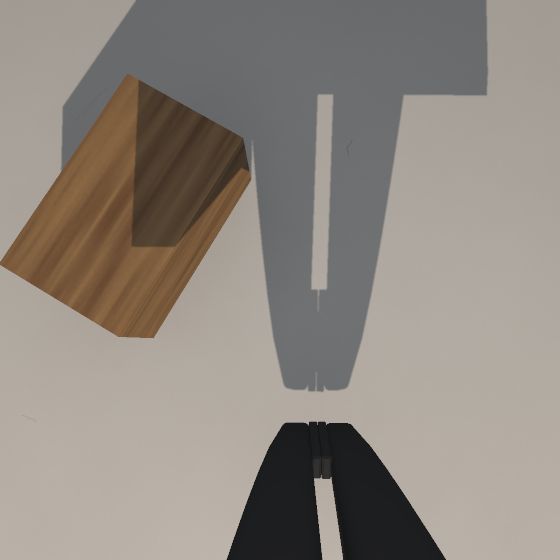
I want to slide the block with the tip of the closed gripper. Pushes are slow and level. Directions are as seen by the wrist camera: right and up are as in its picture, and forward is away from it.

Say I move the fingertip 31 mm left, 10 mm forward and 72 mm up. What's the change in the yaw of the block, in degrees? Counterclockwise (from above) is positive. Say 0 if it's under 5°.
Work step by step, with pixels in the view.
The push goes from (316, 431) to (211, 181).
In the view, it goes mostly up.
The center of mass is at (141, 216). Projected to the push's height, it's at (148, 222).
The push's line passes right of the center of mass.
Pushing up, right of the center of mass, turns it counterclockwise.
Answer: 22
